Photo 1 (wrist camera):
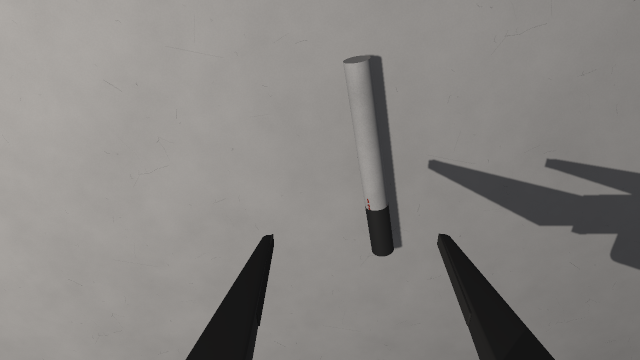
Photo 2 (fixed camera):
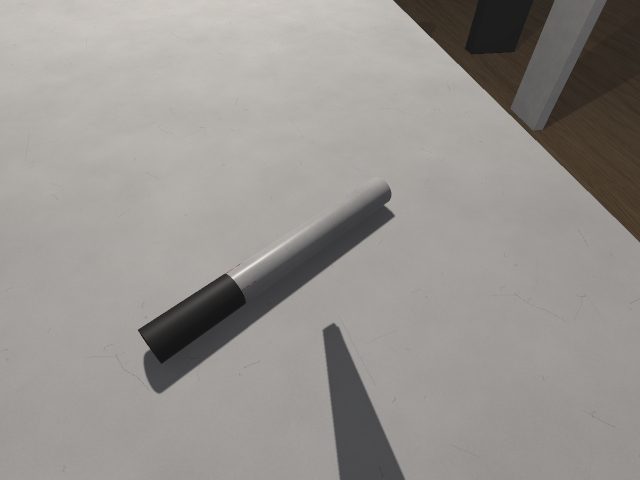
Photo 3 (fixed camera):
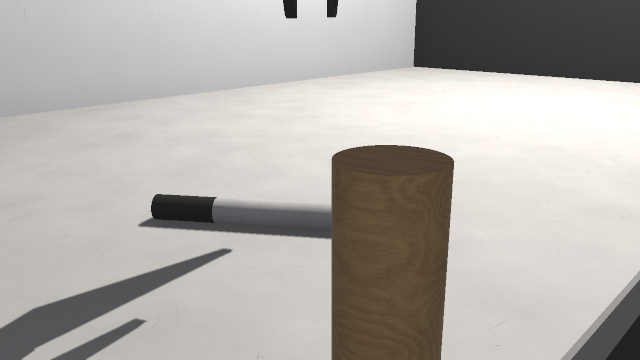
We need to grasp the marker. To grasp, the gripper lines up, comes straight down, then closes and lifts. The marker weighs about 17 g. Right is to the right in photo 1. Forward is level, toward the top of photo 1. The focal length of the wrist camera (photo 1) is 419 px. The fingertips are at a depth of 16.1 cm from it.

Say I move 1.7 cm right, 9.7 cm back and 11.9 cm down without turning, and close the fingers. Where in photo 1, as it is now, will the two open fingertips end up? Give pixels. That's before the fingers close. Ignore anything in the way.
[320, 246] and [405, 246]

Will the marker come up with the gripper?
Yes
